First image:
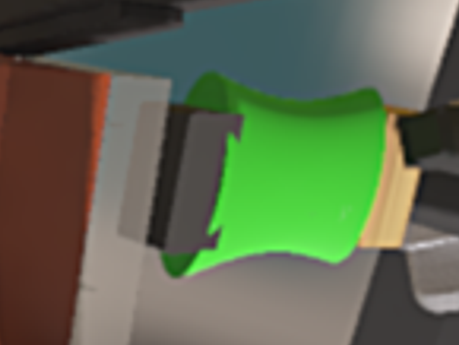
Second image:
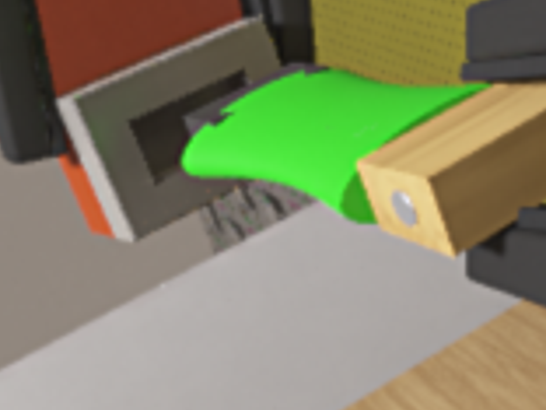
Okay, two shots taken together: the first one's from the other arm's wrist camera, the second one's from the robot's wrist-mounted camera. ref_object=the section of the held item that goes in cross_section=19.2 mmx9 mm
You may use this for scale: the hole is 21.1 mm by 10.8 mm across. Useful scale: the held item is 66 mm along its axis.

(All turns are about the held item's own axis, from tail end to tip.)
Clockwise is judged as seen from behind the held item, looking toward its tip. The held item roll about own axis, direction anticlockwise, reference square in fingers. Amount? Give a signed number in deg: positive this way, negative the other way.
26
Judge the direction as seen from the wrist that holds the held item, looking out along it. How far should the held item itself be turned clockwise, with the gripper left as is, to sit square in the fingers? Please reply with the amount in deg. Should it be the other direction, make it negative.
26
